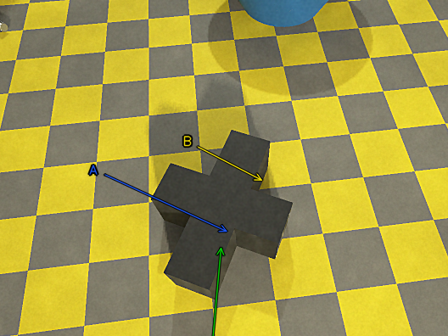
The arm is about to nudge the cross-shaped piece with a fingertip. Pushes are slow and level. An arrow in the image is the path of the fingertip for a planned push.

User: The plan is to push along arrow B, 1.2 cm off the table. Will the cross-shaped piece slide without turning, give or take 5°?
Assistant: No
